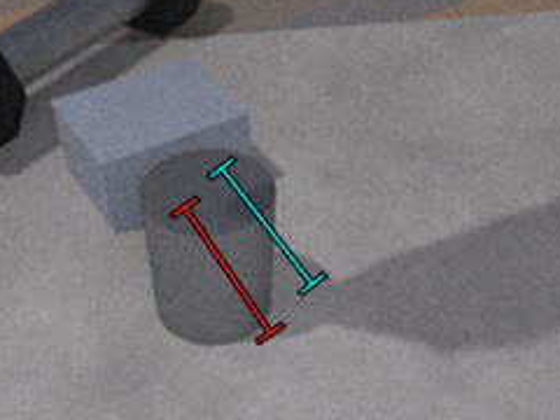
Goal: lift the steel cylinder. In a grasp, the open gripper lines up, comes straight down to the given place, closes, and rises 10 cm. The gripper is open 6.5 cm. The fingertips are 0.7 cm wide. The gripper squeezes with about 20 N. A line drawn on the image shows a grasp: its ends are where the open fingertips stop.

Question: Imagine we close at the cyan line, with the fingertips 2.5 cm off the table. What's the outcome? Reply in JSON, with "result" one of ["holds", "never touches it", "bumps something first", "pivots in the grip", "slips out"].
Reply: {"result": "slips out"}
